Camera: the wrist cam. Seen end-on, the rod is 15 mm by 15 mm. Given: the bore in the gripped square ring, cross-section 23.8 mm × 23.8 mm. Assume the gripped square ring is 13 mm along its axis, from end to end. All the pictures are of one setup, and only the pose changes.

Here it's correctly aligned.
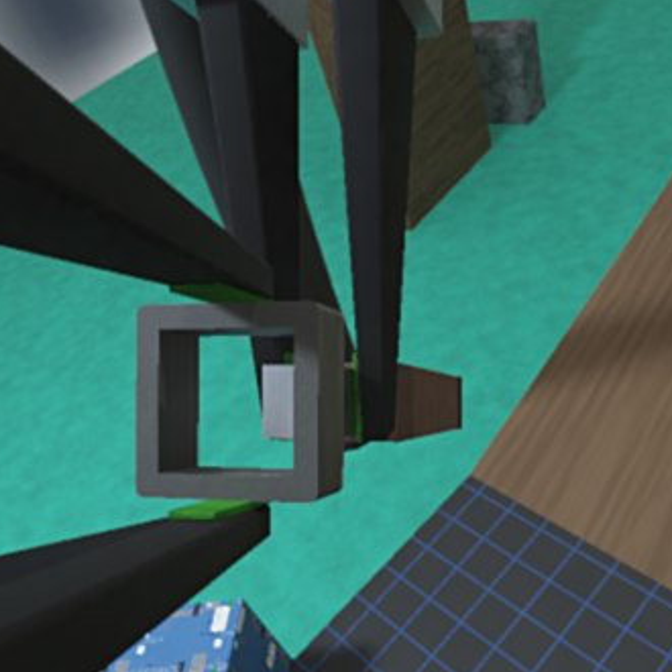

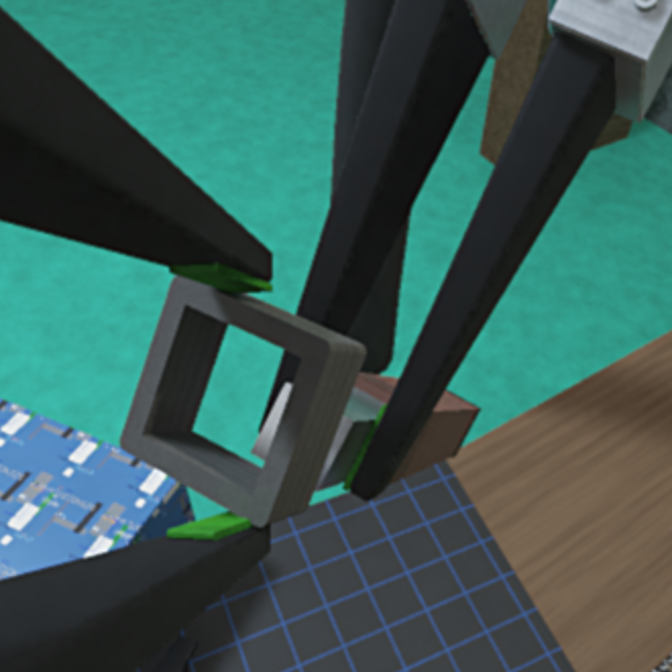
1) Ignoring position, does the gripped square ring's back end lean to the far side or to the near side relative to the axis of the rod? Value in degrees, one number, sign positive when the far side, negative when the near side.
9
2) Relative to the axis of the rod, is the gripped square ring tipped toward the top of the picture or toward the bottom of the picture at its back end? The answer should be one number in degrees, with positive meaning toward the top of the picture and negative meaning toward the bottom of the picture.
-1
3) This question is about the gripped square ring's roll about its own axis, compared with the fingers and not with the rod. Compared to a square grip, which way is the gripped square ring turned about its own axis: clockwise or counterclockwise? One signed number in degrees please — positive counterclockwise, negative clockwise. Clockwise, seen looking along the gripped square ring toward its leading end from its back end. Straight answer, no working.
-23
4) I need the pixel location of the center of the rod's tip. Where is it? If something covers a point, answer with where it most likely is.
(301, 437)
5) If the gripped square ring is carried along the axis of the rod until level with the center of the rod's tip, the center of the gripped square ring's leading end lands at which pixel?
(276, 397)

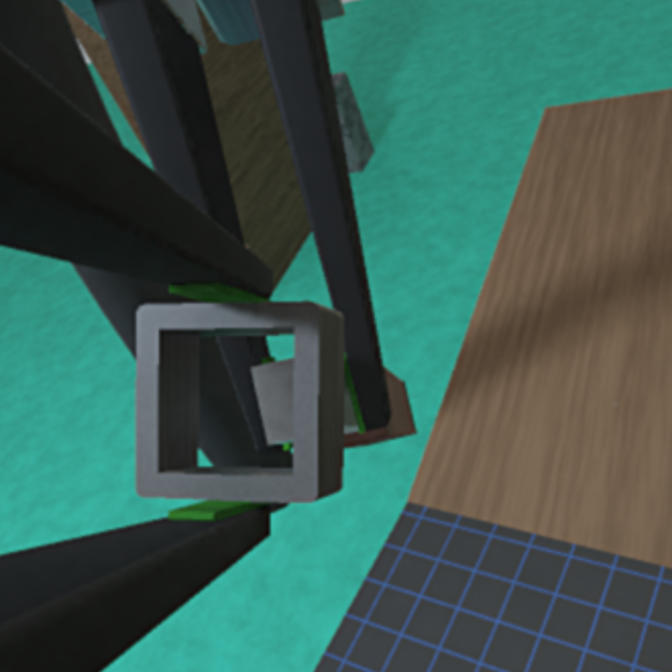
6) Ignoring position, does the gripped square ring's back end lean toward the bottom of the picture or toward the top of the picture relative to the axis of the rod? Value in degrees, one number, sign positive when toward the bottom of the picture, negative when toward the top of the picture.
2
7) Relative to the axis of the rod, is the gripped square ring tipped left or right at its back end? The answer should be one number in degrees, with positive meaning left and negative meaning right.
9
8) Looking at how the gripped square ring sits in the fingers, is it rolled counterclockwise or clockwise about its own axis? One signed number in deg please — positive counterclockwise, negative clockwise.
0
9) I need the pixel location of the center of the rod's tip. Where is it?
(297, 396)
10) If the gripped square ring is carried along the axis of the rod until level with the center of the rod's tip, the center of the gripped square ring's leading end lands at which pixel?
(269, 403)

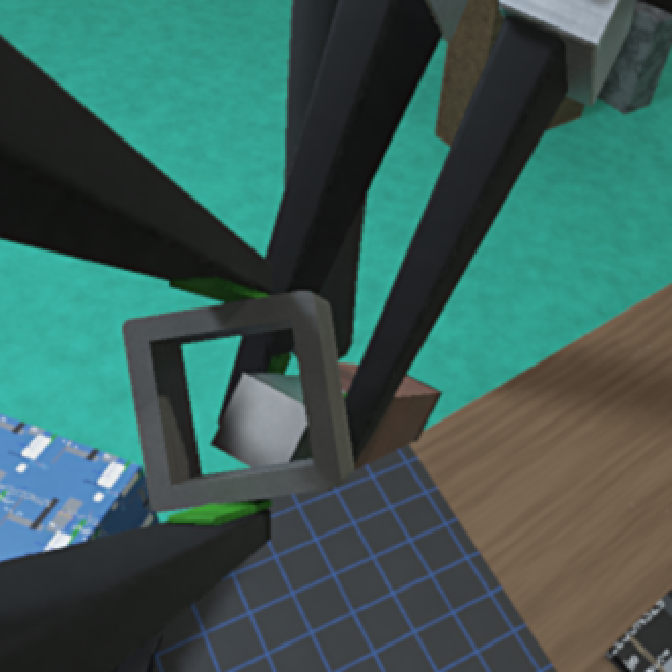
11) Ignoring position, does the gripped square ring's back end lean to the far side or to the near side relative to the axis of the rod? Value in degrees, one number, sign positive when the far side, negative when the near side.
-5
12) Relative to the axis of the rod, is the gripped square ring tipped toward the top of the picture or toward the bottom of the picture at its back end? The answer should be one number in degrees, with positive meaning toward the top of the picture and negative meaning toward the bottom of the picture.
-1
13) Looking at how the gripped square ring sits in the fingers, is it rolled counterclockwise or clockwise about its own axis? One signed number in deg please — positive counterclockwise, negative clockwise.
9
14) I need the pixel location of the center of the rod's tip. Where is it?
(261, 427)
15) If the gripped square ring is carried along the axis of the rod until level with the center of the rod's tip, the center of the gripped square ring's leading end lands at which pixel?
(262, 400)

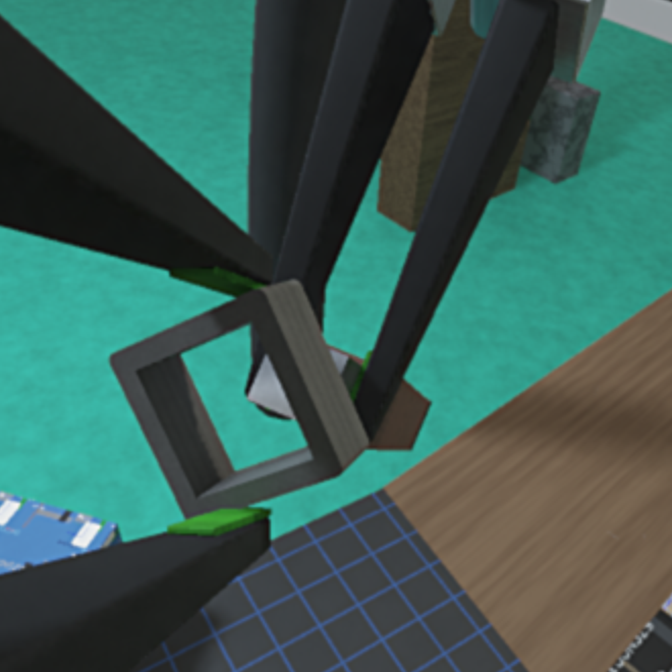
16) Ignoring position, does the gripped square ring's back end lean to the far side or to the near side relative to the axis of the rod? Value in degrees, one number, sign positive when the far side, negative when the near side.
4
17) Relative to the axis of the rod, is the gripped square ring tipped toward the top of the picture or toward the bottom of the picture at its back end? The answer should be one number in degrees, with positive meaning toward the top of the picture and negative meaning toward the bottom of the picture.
-22
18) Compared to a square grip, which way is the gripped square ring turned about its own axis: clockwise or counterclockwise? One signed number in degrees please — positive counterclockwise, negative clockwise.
19
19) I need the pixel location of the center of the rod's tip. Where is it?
(297, 377)
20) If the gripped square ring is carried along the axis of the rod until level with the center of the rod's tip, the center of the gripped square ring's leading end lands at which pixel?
(274, 396)

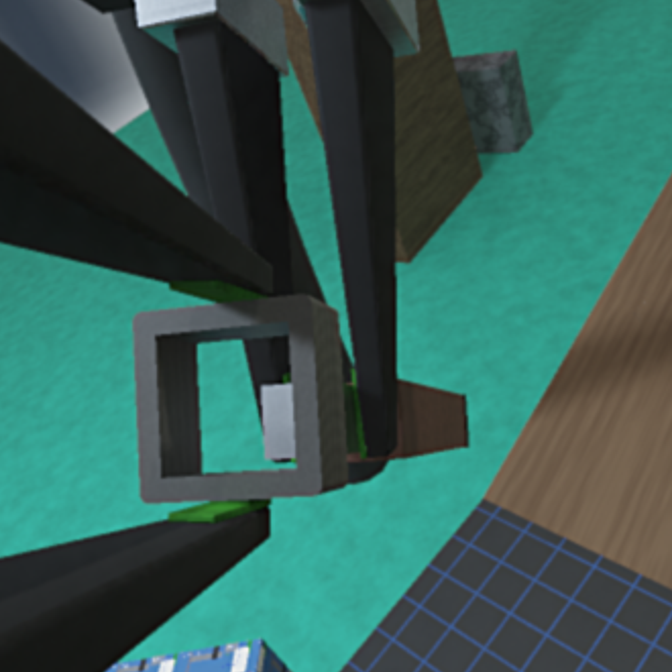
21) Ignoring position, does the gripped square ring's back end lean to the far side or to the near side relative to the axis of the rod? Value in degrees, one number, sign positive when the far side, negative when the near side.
0
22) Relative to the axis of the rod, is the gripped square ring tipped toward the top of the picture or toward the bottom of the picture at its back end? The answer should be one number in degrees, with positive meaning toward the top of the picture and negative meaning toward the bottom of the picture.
0
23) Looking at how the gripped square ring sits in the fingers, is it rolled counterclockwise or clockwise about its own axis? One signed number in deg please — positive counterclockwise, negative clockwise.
4
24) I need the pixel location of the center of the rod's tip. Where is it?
(297, 420)
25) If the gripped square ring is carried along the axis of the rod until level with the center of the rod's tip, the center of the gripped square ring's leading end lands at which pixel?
(296, 405)

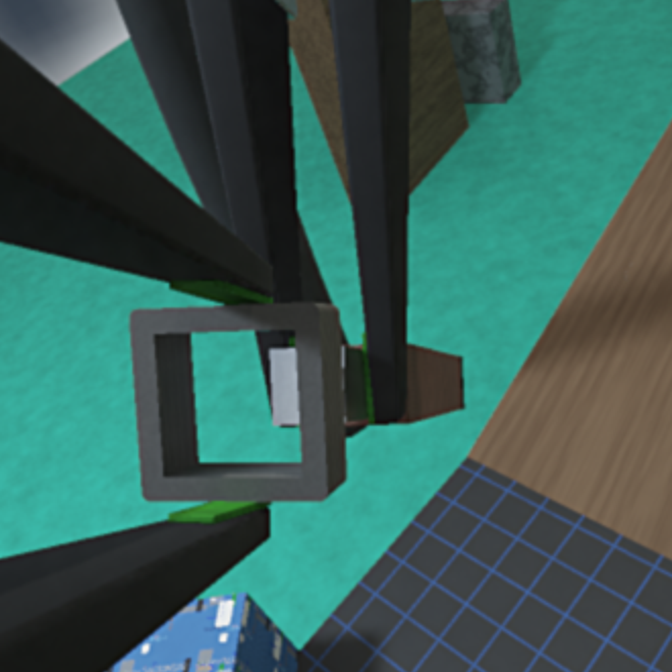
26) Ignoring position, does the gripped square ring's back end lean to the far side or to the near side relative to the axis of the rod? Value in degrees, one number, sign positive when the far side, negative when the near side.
-3
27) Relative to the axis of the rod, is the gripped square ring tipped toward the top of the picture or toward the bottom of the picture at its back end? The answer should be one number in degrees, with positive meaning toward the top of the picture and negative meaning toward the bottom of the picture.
-5
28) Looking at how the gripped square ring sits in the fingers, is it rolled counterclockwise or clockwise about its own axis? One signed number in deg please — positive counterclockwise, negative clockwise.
1
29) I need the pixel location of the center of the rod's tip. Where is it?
(307, 386)
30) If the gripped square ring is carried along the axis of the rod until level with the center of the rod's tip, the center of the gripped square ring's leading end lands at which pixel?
(285, 395)
